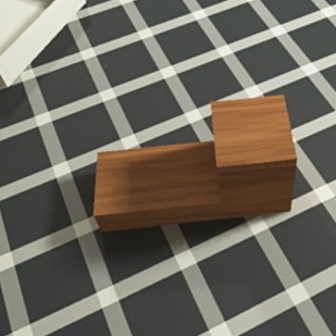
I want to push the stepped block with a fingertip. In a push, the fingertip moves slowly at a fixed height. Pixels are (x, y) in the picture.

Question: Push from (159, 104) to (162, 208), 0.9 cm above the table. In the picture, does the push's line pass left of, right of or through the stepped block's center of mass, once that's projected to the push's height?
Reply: Left of it

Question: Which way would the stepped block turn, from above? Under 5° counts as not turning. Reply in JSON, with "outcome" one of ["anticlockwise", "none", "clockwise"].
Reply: {"outcome": "anticlockwise"}
